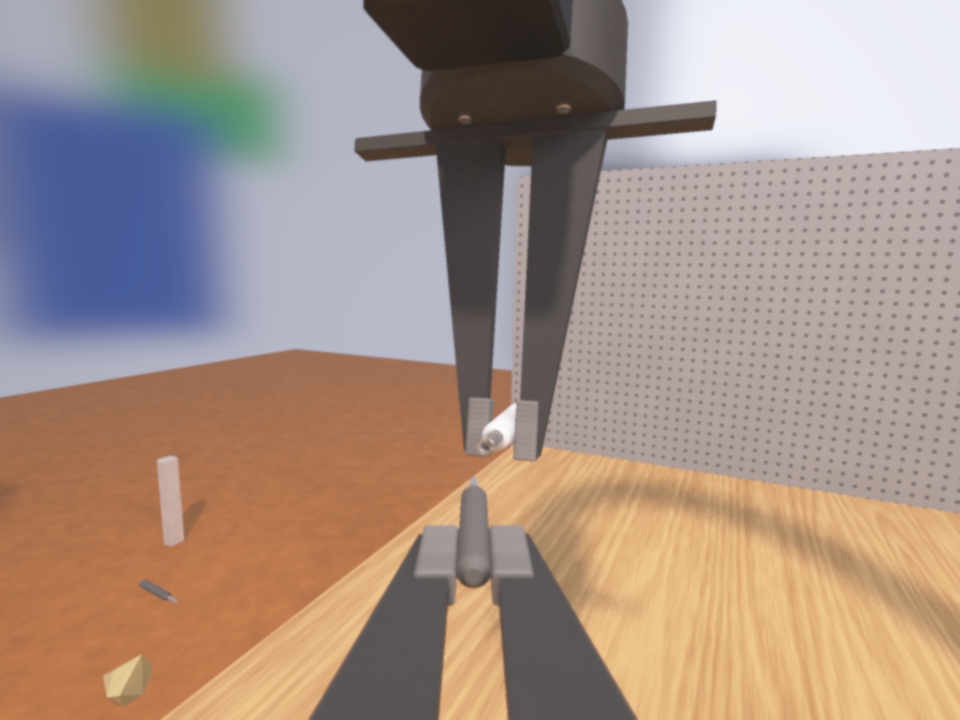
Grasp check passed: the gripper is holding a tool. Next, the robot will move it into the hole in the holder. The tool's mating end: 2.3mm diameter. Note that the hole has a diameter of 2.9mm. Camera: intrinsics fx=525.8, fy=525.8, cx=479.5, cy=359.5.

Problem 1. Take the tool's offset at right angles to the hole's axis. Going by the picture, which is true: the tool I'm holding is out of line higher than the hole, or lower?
lower
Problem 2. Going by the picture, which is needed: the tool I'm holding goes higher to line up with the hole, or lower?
higher
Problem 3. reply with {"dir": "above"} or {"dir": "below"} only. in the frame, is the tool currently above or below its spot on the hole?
{"dir": "below"}
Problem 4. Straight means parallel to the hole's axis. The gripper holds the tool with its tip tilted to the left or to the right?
The tip is tilted to the left.
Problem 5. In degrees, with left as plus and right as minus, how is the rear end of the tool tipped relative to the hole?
-18°
